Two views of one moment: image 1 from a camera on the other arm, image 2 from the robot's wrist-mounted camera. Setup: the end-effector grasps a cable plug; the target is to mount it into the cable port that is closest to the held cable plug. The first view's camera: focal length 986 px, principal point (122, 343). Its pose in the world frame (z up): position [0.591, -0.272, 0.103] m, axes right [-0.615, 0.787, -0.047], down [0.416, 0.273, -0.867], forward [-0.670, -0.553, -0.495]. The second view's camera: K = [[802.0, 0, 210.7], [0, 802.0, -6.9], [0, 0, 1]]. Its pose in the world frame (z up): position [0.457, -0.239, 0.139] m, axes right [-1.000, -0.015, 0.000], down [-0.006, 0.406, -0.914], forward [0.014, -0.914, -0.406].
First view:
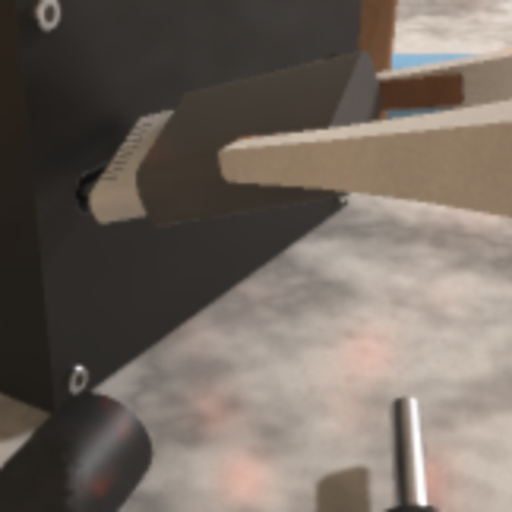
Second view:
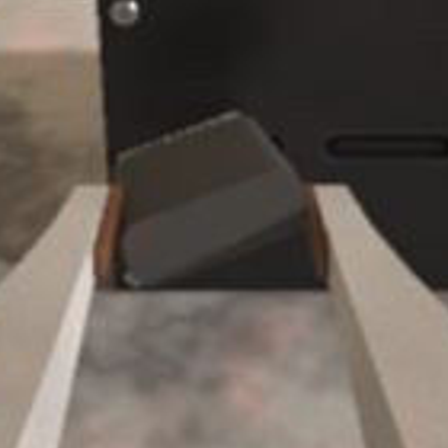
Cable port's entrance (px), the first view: (124, 173)
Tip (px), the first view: (122, 168)
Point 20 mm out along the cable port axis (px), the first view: (217, 194)
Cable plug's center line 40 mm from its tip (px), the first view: (345, 122)
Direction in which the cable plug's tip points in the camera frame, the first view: [-0.83, 0.07, 0.55]
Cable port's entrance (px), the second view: (219, 147)
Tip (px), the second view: (182, 145)
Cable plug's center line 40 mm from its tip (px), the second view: (215, 223)
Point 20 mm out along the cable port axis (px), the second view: (220, 209)
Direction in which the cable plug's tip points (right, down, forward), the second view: [-0.16, -0.11, 0.98]
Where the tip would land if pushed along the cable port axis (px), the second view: (183, 130)
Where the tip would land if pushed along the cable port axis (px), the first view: (97, 163)
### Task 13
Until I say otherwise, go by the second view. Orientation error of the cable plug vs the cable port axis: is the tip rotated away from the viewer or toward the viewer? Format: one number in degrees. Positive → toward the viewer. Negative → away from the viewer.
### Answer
-18
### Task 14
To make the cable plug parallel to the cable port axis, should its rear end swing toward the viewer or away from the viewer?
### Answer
Away
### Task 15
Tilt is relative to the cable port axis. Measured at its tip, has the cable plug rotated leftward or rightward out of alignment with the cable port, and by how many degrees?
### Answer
Leftward, 9°
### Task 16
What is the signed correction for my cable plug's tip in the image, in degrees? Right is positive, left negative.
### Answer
9°
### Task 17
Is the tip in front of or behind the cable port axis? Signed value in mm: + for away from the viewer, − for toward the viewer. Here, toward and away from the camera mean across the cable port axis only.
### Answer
-4
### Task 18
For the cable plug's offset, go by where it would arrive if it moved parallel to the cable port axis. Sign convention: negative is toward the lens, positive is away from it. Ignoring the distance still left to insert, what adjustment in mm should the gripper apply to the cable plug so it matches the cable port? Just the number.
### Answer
4
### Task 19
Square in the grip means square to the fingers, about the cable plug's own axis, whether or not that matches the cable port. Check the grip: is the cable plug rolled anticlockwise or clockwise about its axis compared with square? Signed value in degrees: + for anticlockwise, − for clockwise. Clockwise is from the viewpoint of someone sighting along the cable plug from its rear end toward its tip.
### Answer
18
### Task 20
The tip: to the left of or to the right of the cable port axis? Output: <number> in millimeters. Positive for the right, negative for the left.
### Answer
-8
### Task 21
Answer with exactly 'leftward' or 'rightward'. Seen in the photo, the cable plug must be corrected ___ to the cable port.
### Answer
rightward
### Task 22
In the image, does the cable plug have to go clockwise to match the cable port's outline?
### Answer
Yes.
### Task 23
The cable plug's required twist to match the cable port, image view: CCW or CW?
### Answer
CW
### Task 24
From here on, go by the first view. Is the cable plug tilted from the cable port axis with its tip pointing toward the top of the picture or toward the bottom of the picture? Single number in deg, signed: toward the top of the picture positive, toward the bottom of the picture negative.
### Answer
-20
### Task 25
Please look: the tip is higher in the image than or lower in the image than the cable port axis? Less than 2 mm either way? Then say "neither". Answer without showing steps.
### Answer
neither
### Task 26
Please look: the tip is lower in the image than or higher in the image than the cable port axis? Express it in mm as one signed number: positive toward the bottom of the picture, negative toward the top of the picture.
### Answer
-1
